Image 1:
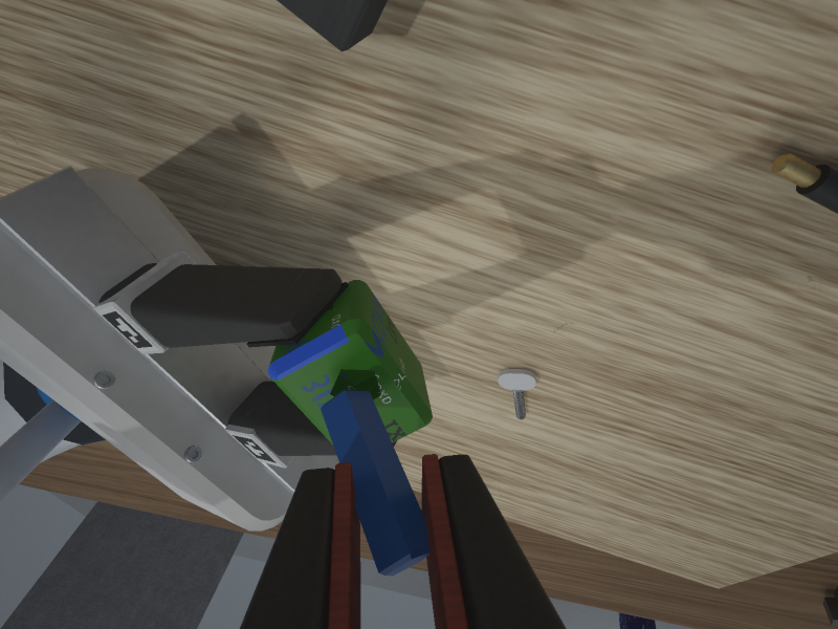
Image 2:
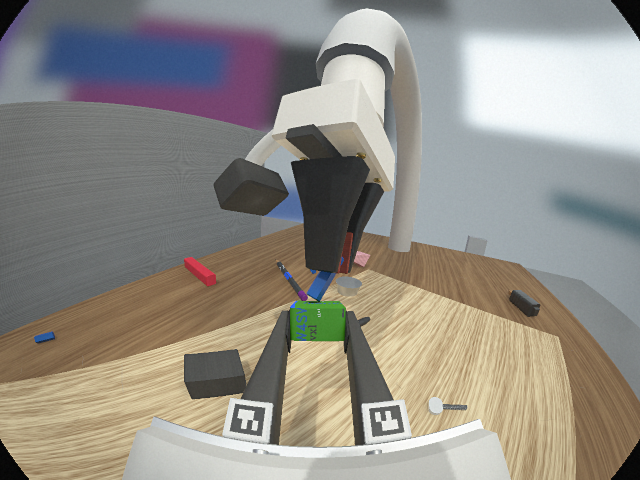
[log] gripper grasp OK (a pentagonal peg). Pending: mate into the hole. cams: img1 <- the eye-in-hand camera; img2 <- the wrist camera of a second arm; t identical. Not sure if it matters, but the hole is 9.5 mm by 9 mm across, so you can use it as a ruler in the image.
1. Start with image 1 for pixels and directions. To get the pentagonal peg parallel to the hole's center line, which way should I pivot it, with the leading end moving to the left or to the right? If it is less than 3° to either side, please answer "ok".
Right

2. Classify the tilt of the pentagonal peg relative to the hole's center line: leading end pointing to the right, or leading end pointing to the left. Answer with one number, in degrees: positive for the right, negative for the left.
-21

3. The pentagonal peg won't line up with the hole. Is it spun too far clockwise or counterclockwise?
It's spun 28° too far clockwise.

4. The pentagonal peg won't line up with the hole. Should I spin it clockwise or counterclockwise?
Spin it 28° counterclockwise.

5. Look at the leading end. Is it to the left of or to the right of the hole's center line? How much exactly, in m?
Left, 0.002 m

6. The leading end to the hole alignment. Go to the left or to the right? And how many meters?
Right, 0.002 m

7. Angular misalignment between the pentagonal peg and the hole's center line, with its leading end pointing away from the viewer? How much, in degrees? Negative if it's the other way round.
-23

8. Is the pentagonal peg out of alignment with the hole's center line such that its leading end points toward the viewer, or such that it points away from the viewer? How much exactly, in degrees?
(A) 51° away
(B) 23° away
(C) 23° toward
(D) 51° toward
C

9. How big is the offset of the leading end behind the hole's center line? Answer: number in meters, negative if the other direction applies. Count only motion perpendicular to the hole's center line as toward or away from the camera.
0.001

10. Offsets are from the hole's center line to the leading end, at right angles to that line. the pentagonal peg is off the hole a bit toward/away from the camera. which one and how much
away, 1 mm
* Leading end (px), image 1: (344, 400)
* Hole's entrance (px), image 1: (356, 388)
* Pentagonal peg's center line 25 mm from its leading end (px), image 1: (400, 543)
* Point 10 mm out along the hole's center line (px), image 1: (355, 425)
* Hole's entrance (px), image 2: (313, 302)
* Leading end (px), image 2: (312, 297)
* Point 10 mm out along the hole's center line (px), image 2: (313, 284)
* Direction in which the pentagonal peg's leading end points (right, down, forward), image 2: [-0.51, 0.83, -0.24]
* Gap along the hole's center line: 0.003 m
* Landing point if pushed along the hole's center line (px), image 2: (312, 302)
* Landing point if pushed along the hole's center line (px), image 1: (344, 391)
